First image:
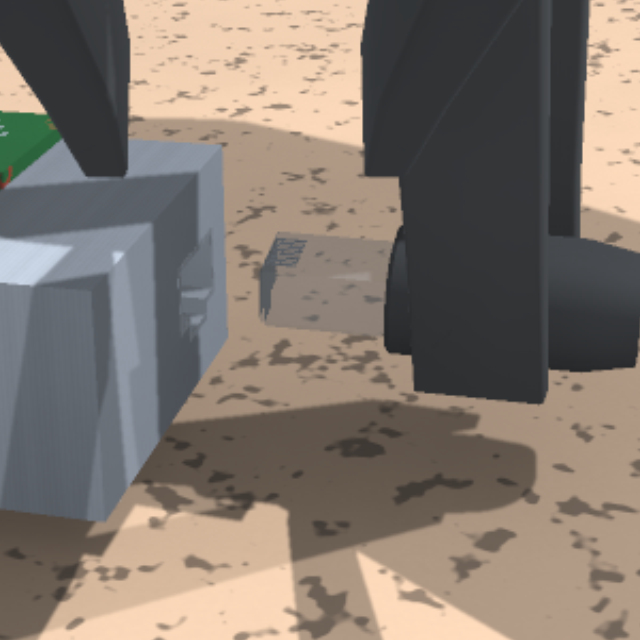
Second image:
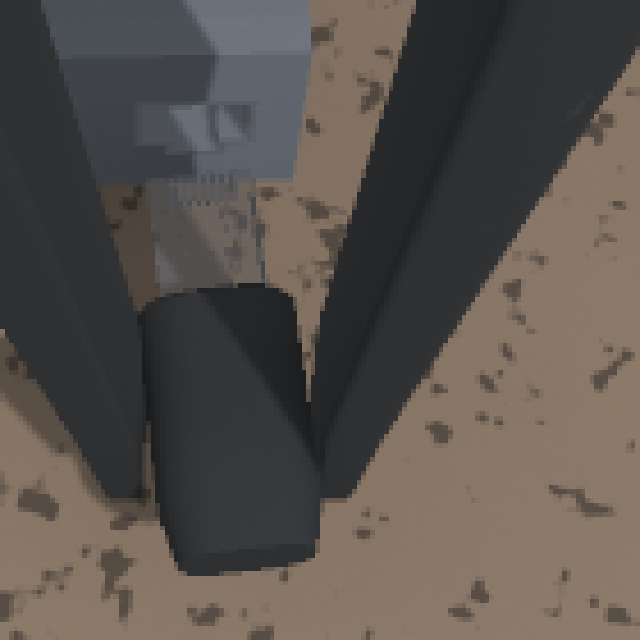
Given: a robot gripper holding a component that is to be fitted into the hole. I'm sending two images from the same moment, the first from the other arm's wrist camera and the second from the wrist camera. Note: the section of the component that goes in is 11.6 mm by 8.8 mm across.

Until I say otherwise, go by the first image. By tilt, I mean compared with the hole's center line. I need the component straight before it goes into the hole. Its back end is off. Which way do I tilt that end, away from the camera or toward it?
Toward the camera.
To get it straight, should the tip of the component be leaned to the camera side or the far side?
Lean it 4.4° to the far side.
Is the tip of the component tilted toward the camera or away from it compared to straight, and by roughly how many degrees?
Toward the camera, 4.4°
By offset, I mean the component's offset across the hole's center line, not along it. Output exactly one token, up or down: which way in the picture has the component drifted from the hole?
up
